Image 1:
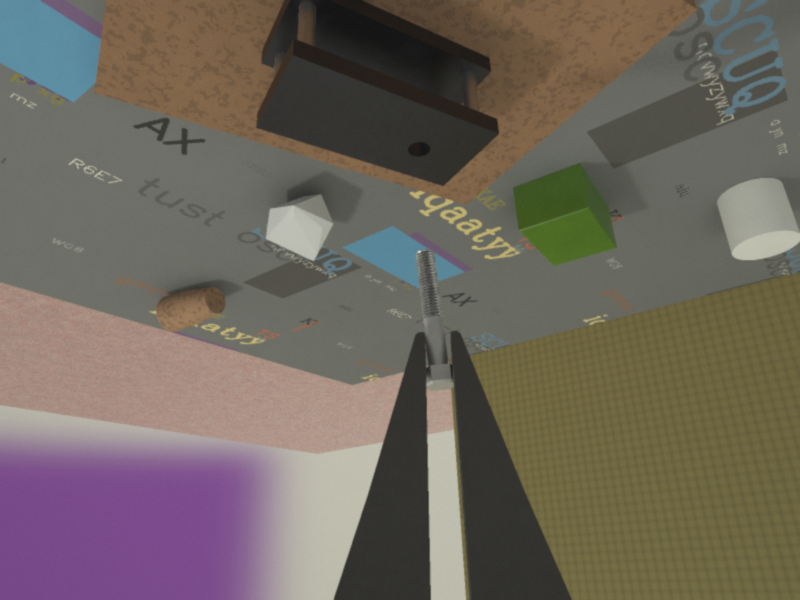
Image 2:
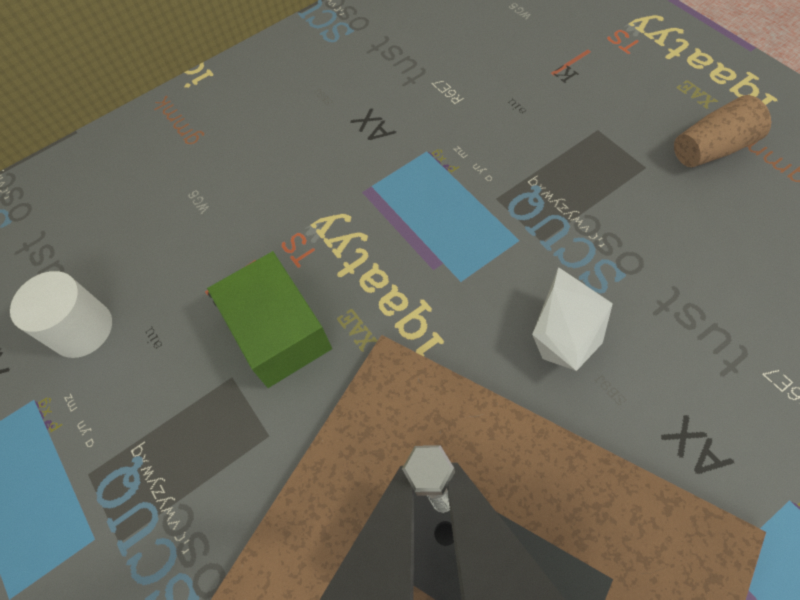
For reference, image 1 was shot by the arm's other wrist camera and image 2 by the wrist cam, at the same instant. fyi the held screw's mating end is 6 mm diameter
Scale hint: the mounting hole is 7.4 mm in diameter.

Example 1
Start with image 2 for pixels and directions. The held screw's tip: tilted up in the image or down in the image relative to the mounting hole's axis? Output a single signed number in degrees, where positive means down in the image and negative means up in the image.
0

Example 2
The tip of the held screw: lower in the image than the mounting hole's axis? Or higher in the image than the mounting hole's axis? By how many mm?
4.2 mm higher

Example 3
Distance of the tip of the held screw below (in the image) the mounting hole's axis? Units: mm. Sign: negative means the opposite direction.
-4.2

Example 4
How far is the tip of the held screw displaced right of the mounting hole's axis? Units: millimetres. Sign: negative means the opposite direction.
-0.1

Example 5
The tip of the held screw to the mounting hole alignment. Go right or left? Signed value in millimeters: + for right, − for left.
0.1

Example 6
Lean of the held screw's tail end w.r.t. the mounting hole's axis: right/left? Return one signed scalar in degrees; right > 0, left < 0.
-3
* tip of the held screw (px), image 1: (424, 253)
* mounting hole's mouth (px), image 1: (419, 149)
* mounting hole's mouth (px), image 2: (445, 533)
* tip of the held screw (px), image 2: (442, 501)
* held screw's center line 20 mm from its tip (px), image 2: (436, 487)
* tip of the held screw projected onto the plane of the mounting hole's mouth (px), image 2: (444, 519)
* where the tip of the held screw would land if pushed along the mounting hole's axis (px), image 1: (419, 157)

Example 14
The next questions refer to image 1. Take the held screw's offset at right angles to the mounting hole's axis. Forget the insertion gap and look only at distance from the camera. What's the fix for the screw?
Move it toward the camera.

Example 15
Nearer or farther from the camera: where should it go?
nearer
